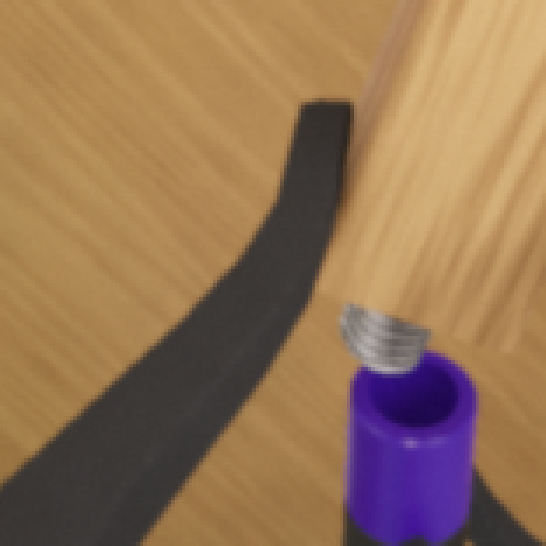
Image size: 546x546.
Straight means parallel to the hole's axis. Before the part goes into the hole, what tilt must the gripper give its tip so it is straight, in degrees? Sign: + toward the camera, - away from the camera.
+4°
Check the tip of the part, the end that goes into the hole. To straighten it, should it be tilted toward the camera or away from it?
Toward the camera
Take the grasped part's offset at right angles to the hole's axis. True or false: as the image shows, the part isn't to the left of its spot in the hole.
False
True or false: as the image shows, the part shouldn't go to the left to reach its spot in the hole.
True
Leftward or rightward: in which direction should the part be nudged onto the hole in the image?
Rightward
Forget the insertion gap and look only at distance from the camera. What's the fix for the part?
Move it away from the camera.
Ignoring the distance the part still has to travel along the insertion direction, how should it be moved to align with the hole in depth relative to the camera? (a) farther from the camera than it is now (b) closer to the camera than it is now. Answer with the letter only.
a
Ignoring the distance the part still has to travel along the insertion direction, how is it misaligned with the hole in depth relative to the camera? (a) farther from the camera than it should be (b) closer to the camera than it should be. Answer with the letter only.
b
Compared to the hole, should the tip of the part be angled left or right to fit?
Right.
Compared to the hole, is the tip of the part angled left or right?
Left.
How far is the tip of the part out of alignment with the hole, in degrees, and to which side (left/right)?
15 degrees, left
